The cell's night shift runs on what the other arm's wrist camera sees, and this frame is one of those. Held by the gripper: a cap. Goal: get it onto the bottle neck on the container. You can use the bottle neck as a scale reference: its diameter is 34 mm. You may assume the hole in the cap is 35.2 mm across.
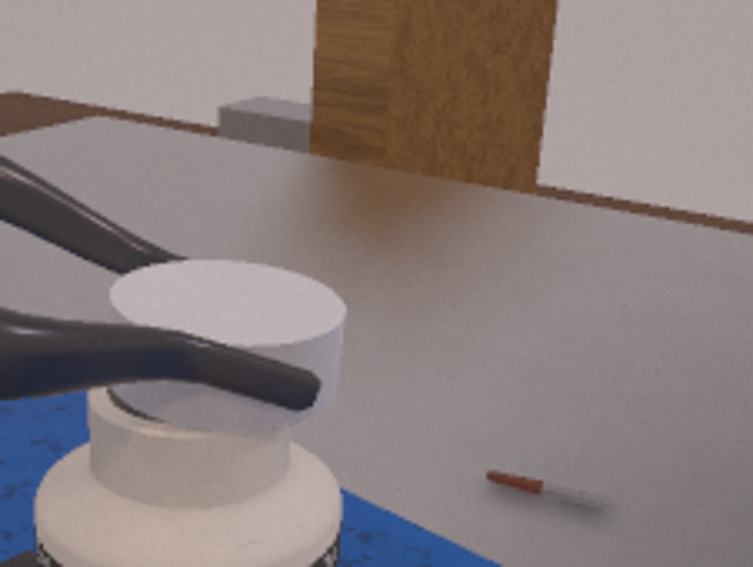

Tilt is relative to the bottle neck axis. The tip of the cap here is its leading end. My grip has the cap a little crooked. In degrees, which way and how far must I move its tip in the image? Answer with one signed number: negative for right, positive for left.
-3°
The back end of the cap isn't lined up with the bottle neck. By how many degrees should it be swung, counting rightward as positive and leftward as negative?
-3°
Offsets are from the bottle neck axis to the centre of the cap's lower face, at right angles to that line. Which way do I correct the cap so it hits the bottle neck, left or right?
left
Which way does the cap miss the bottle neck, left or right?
right
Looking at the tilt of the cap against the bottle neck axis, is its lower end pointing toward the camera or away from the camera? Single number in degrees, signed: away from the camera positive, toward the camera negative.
1
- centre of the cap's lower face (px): (223, 378)
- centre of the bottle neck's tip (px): (191, 388)
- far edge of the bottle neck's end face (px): (193, 350)
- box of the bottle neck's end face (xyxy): [92, 351, 288, 432]
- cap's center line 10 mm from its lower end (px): (227, 323)
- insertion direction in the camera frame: [-0.05, 0.93, 0.36]
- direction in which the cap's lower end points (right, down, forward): [-0.10, 0.92, 0.37]
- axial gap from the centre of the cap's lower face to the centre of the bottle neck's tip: 1.5 mm
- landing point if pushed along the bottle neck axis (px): (222, 386)
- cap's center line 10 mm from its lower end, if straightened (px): (224, 323)
